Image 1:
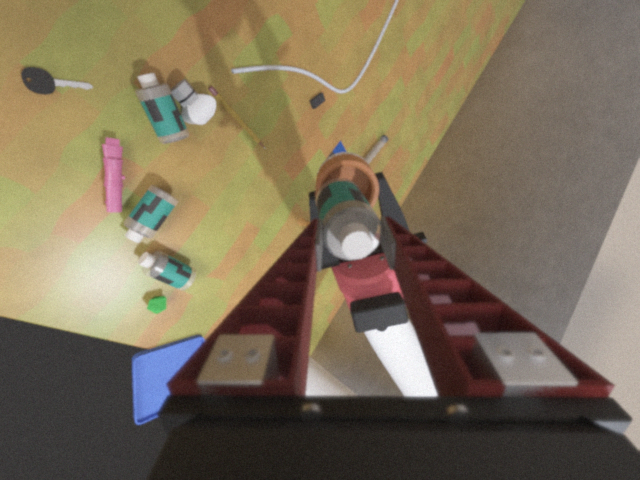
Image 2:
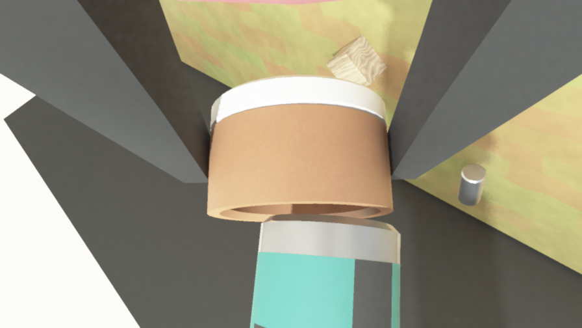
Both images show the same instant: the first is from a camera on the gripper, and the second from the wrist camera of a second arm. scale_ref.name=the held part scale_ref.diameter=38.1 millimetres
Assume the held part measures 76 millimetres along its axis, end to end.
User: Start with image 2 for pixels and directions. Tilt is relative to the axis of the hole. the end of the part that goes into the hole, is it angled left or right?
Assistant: right

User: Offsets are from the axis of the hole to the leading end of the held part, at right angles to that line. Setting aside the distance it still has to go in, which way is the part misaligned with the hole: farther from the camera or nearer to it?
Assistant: Nearer

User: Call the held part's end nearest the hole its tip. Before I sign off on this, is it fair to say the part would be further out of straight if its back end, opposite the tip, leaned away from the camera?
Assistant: No

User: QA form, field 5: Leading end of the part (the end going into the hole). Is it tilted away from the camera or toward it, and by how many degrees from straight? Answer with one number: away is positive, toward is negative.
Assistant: 2°

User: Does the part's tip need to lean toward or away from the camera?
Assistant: It needs to lean toward the camera.

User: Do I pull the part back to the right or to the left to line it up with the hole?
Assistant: left
